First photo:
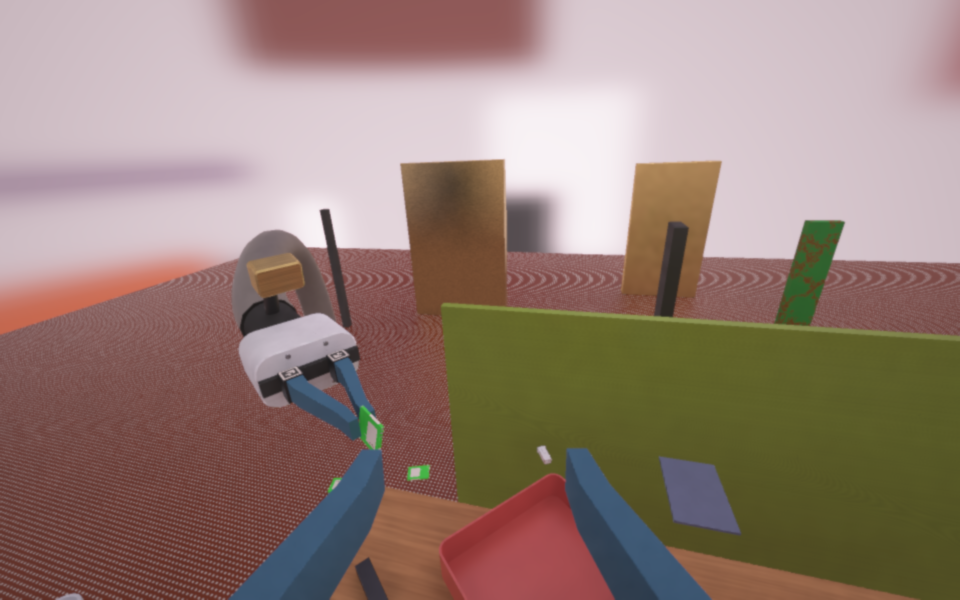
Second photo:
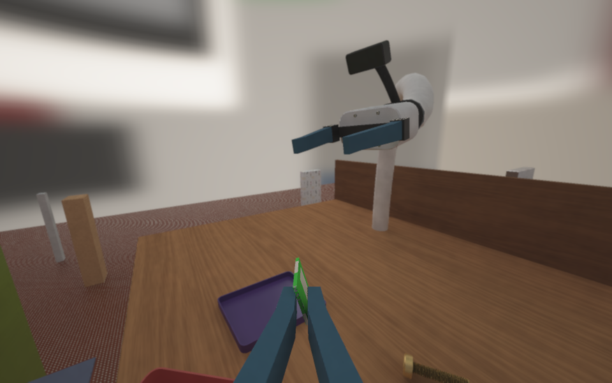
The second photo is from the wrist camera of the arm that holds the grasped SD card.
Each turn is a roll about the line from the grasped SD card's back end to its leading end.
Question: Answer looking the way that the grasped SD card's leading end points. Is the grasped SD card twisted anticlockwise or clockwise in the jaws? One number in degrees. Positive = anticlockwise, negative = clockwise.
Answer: 15.9
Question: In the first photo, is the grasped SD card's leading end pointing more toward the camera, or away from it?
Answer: Toward
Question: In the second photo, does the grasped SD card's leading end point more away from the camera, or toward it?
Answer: Away
